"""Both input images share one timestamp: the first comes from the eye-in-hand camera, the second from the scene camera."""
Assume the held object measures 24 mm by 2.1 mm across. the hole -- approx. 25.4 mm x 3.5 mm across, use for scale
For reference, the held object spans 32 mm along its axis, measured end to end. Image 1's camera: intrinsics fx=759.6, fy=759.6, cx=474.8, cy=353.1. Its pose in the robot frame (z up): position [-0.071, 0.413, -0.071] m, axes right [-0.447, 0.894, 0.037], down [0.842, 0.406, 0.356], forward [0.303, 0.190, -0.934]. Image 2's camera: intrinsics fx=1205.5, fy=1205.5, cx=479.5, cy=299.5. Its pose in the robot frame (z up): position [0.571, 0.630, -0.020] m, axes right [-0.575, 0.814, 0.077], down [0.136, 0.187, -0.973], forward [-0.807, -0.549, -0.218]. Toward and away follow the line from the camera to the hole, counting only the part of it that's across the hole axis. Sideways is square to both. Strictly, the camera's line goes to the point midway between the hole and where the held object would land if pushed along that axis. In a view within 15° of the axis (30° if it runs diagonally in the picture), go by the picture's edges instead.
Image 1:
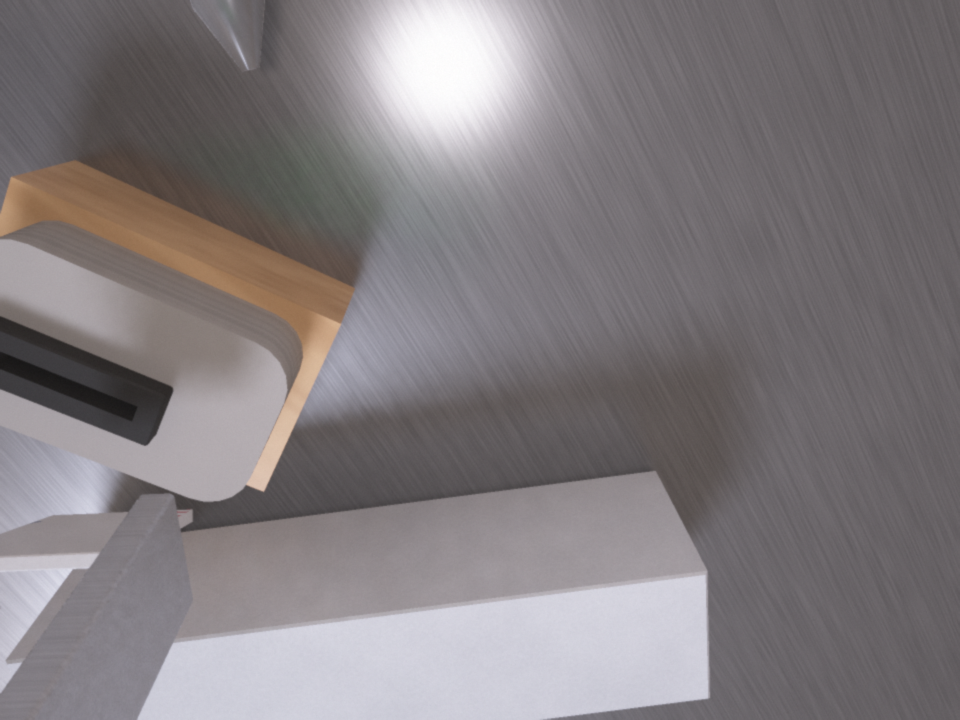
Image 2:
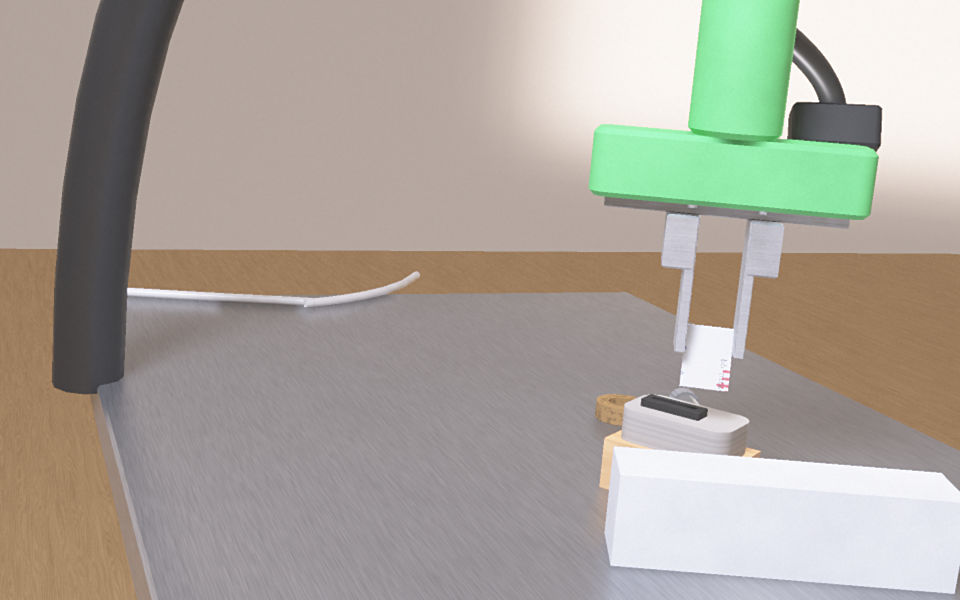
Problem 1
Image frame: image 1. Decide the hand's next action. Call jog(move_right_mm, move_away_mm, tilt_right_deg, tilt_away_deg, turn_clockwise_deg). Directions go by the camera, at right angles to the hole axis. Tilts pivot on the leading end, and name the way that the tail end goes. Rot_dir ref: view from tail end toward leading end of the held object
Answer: jog(-22.3, -4.3, 15, 17, 28)
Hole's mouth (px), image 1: [67, 387]
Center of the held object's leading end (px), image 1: [123, 518]
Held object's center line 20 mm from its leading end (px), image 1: [66, 543]
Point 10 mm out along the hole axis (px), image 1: [40, 410]
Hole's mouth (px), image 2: [674, 403]
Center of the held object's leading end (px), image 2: [703, 388]
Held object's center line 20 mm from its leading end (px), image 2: [707, 349]
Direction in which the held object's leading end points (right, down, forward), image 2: [-0.13, 0.98, -0.17]
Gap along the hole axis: 14.8 mm
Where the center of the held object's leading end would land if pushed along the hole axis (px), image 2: [700, 416]
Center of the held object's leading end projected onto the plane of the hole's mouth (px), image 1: [153, 475]
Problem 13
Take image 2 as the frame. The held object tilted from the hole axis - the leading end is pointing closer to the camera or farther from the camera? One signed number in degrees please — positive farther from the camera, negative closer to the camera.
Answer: -22
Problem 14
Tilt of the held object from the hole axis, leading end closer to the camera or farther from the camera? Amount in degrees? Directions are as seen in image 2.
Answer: 22° closer
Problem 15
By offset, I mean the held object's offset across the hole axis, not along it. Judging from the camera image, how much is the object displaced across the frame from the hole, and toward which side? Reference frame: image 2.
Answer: 13.8 mm toward the right
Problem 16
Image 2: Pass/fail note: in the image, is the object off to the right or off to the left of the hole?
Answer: Off to the right
